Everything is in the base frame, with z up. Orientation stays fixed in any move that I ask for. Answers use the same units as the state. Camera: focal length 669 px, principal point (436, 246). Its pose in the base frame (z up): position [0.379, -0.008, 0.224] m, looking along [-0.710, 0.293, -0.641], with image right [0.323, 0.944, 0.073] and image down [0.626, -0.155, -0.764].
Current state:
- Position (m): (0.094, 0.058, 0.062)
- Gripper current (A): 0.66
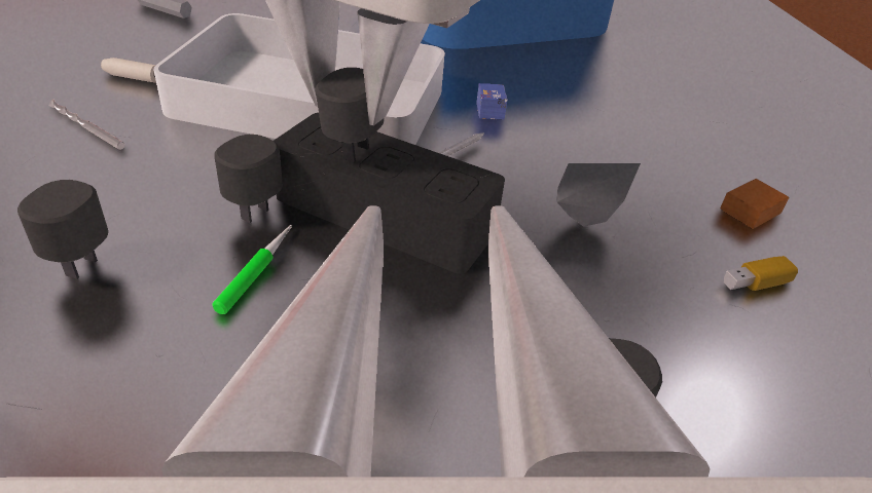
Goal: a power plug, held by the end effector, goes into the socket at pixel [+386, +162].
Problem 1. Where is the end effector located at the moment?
(0.094, 0.058, 0.062)
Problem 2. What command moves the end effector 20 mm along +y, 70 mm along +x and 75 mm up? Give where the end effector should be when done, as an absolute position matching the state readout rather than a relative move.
(0.164, 0.078, 0.137)
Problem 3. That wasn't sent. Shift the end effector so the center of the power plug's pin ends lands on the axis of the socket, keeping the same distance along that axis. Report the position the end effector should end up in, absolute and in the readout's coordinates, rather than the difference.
(0.101, 0.072, 0.062)
